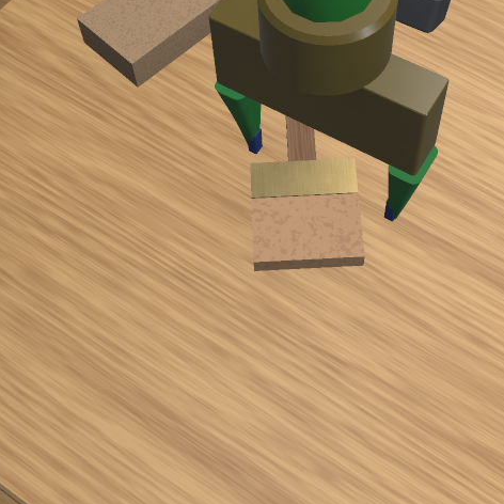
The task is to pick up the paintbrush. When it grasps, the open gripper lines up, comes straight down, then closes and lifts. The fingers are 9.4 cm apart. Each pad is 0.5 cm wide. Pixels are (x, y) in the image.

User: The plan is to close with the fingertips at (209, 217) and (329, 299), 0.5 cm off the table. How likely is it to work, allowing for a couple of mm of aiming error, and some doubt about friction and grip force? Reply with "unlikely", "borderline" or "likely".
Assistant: unlikely
